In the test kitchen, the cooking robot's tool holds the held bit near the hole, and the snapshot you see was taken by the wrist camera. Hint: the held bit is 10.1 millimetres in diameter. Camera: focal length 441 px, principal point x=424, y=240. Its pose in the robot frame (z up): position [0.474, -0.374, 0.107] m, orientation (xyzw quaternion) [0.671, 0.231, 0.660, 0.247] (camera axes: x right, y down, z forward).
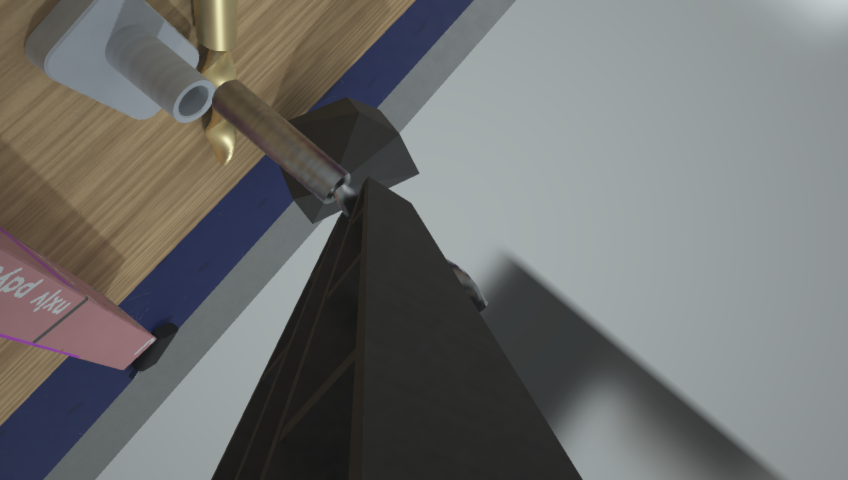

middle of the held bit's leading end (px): x=224, y=93
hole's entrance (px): x=195, y=102
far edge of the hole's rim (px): x=203, y=108
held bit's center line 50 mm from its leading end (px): x=374, y=219
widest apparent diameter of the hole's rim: 37 px
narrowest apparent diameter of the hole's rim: 22 px
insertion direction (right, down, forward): [-0.77, -0.64, 0.01]
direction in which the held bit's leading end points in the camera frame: [-0.76, -0.64, -0.03]
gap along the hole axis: 11.6 mm
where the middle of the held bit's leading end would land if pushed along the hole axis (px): x=189, y=64
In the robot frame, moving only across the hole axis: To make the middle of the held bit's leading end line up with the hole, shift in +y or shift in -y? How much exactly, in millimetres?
-y, 7.8 mm
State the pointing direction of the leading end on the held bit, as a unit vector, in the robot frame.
[-0.03, 0.01, -1.00]
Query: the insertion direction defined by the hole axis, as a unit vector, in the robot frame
[0.00, 0.00, -1.00]
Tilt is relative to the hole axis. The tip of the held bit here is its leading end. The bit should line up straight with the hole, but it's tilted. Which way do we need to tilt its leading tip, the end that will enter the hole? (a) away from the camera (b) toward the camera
a
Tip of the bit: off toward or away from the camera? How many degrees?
Toward, 2°
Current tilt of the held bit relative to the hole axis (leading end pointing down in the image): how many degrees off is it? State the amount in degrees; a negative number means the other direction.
-1
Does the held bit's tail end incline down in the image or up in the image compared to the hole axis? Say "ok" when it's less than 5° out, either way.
ok
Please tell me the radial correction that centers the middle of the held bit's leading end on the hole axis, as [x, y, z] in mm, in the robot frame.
[11.6, -7.8, 0.0]
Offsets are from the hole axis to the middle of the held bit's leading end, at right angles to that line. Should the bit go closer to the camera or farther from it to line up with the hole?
Farther
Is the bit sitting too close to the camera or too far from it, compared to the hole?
Too close
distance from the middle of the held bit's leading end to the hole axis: 13.9 mm
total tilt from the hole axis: 2°
